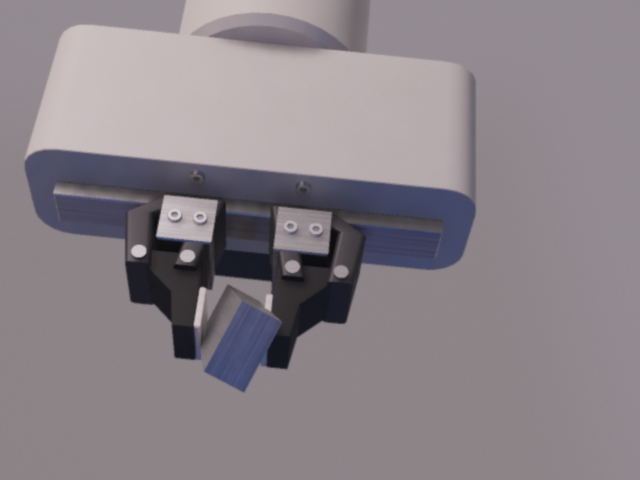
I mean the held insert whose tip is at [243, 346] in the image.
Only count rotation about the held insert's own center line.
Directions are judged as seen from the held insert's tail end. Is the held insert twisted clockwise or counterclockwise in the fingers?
counterclockwise
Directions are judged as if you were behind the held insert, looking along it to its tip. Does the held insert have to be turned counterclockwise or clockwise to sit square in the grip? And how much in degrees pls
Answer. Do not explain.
clockwise, 23°
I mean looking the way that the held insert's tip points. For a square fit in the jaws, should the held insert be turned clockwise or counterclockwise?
clockwise
